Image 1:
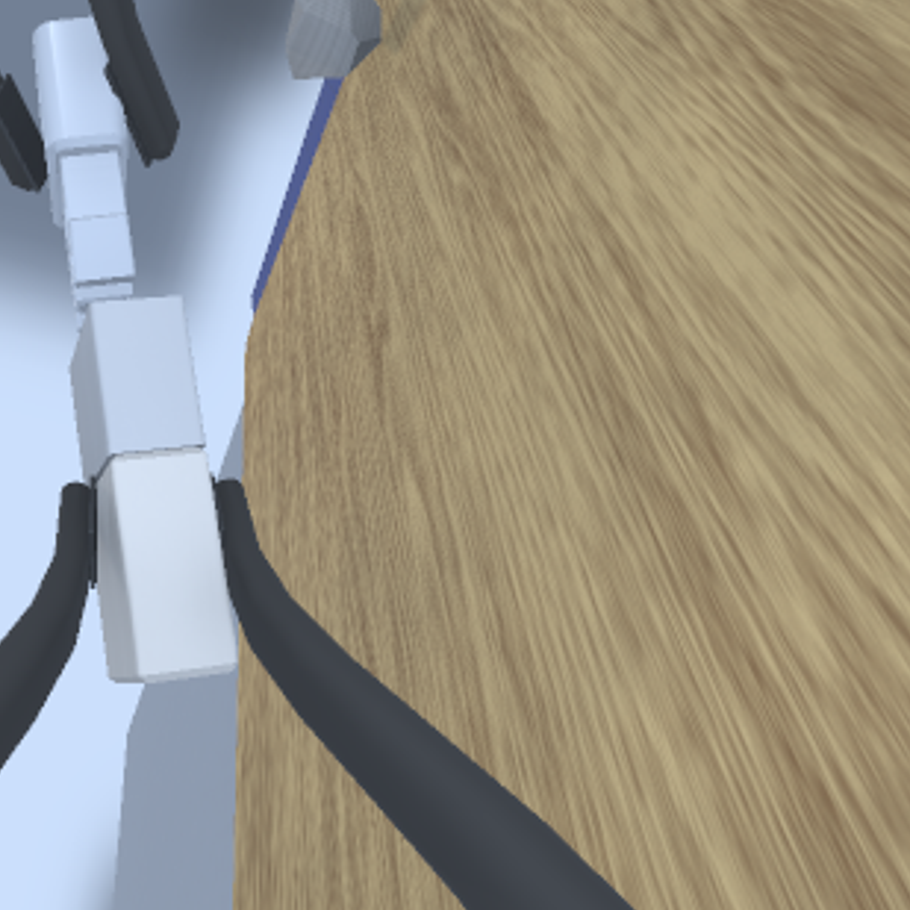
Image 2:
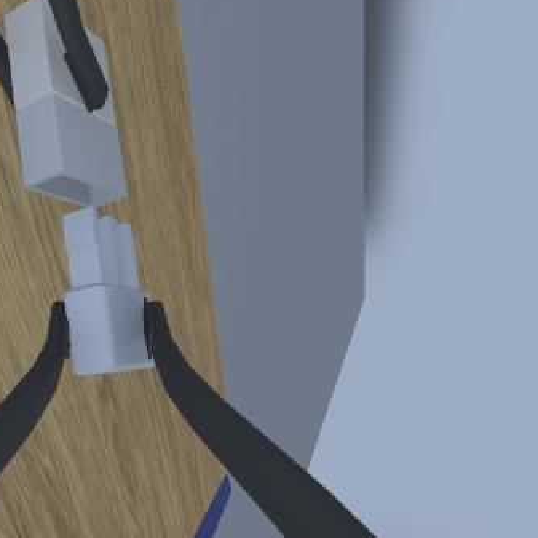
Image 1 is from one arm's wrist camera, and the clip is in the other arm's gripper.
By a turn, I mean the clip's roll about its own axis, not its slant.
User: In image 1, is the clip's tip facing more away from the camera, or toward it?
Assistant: Toward
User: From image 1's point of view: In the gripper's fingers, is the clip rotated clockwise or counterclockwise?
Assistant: Clockwise
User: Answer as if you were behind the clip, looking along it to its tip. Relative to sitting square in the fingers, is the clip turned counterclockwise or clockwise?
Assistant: Counterclockwise
